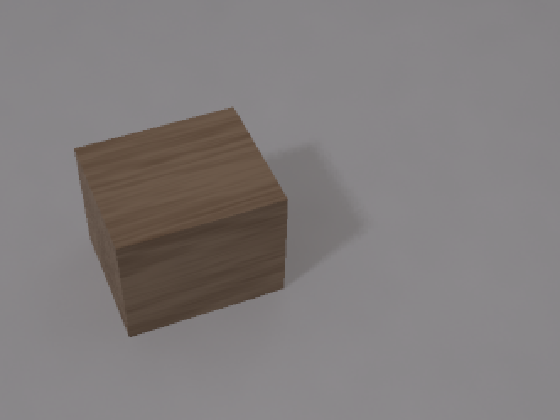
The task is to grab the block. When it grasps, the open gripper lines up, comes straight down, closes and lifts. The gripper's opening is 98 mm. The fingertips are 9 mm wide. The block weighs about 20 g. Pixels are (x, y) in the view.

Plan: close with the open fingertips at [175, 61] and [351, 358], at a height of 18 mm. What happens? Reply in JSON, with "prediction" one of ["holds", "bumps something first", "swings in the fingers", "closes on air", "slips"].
{"prediction": "holds"}
